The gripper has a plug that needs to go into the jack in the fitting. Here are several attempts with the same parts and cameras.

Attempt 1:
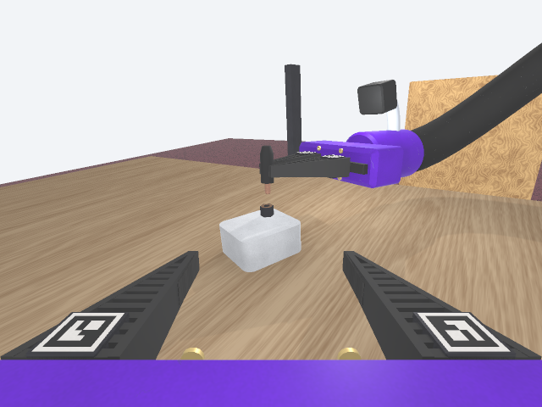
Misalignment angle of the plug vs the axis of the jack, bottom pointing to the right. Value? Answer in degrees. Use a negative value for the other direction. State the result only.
-2.1

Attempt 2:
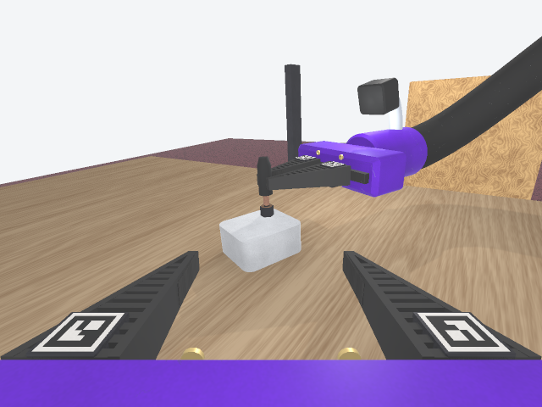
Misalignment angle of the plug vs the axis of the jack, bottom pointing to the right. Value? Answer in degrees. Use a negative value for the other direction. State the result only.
0.0

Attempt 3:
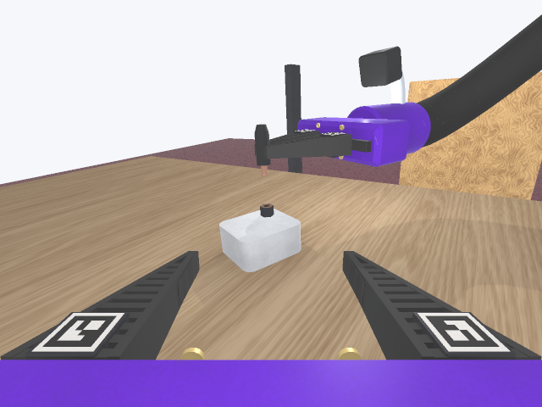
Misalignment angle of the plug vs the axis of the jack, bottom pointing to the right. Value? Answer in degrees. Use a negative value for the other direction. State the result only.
0.0

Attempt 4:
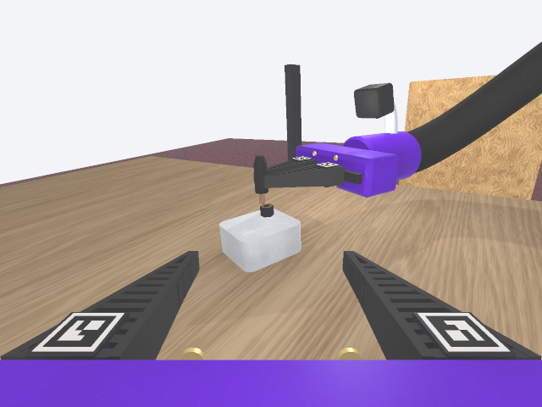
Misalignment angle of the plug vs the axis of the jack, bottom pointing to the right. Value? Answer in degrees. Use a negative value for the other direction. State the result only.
-1.2

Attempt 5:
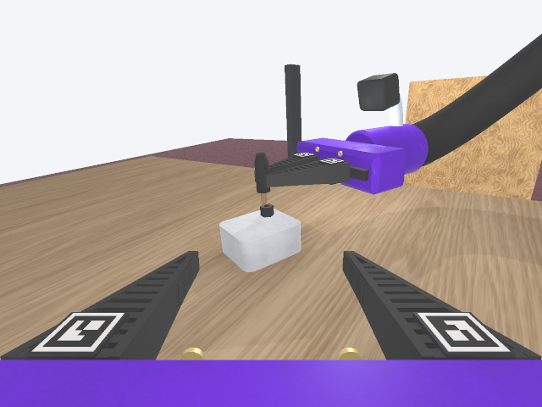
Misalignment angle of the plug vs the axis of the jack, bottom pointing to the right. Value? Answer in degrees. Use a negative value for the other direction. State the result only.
0.0

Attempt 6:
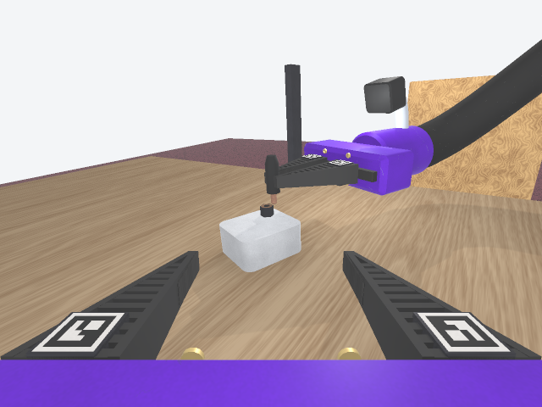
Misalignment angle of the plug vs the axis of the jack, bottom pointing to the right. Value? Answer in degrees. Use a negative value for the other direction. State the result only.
0.0

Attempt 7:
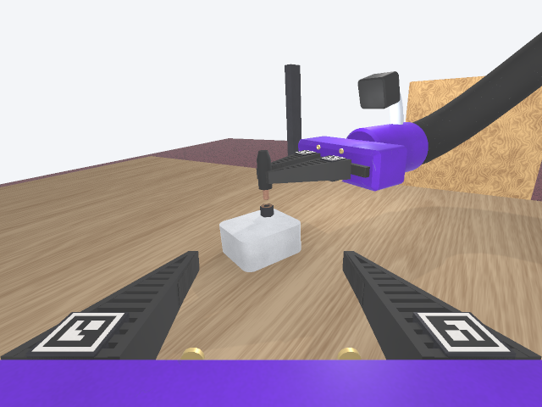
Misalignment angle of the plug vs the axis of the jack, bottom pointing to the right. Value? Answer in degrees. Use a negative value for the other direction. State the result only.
-0.2

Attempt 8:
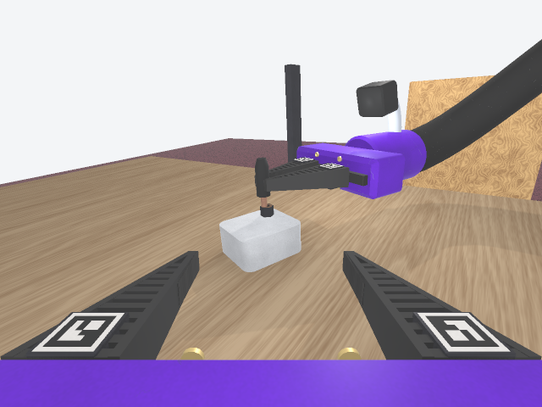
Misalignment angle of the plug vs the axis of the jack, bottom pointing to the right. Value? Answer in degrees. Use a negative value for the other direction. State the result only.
-0.4
